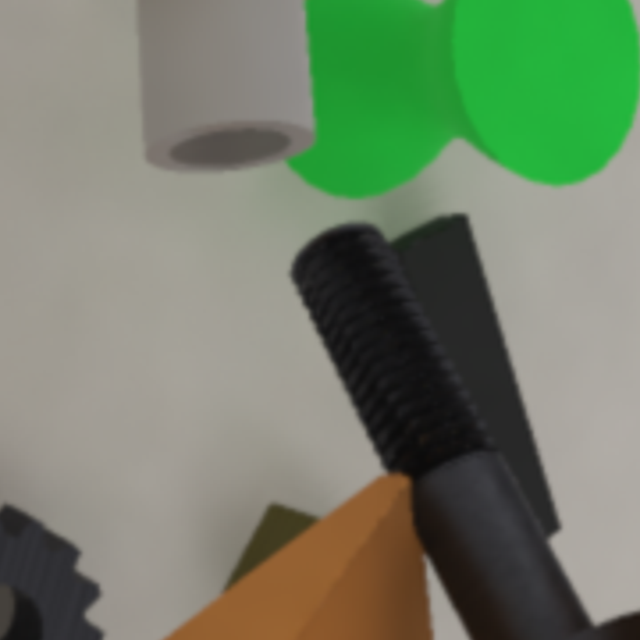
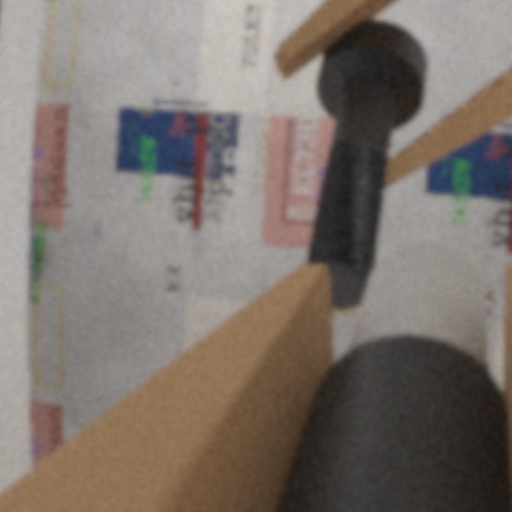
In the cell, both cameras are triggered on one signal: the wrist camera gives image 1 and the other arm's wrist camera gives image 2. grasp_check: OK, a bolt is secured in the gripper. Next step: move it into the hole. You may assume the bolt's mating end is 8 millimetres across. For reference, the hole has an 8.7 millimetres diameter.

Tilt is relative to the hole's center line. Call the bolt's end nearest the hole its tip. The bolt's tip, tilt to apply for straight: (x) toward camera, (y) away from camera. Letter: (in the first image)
x
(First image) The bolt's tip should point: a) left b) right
b
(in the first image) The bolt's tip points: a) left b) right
a
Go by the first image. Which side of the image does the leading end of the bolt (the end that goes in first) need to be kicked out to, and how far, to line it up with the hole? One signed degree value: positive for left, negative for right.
-16°
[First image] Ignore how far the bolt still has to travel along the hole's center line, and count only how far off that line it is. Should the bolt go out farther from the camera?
No
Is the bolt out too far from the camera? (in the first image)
Yes
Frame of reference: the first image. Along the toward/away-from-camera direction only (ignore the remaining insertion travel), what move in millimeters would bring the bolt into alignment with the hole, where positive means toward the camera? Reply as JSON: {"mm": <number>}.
{"mm": 7.9}
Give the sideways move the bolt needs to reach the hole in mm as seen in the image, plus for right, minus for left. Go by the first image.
-7.0 mm
